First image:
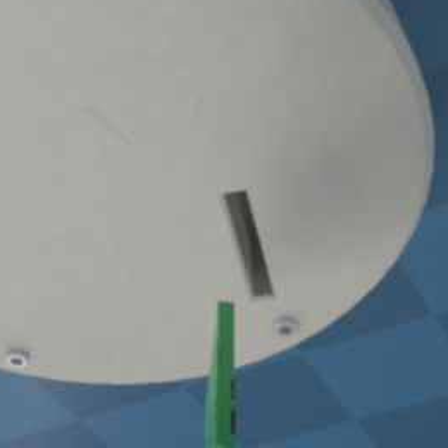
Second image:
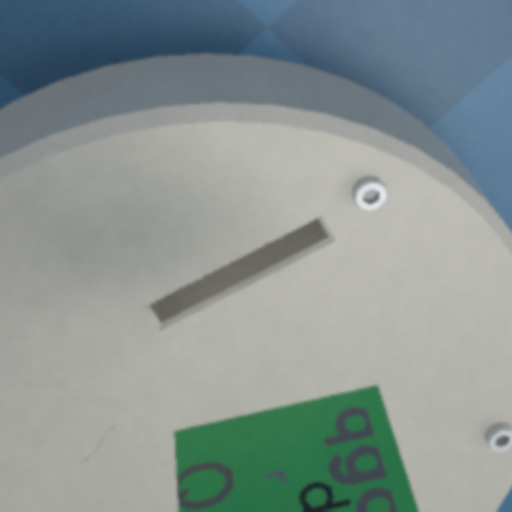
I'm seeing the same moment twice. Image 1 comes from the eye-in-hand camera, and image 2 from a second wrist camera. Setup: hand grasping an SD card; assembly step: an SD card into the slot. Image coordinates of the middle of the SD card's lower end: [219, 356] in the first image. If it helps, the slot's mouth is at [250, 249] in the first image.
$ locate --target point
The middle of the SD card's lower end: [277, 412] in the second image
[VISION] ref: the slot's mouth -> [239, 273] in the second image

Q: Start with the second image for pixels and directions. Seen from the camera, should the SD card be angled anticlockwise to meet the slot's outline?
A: Yes

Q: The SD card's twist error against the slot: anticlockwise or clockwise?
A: The twist error is clockwise.

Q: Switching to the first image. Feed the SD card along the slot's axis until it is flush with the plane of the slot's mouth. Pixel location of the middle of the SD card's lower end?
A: [216, 251]

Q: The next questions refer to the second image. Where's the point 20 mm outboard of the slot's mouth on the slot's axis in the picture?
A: [264, 388]

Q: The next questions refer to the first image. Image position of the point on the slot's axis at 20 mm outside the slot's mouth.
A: [259, 364]

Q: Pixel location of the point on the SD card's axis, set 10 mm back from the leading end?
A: [218, 425]

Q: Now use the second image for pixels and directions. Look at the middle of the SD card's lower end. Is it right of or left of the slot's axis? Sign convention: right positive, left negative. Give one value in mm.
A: 0.9

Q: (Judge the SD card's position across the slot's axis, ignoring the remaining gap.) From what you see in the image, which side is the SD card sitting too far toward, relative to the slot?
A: The right

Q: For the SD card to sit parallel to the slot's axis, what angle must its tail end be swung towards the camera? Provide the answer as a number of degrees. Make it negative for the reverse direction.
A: 2.1

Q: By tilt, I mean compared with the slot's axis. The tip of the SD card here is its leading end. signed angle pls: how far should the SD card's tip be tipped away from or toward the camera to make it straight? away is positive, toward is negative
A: +2.1°

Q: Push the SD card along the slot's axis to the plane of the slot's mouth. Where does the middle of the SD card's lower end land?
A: [253, 304]

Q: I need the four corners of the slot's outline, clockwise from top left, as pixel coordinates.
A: [148, 308], [319, 220], [330, 239], [161, 326]

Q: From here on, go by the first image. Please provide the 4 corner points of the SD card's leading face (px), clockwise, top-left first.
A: [218, 299], [233, 301], [219, 406], [205, 405]

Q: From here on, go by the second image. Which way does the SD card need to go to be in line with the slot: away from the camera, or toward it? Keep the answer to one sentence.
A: It needs to go toward the camera.

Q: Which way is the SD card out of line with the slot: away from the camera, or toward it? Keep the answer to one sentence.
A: It is out of line away from the camera.

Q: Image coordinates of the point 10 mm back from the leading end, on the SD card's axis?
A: [292, 490]

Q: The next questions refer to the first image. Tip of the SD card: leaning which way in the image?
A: Right

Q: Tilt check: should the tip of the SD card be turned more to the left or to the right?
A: left
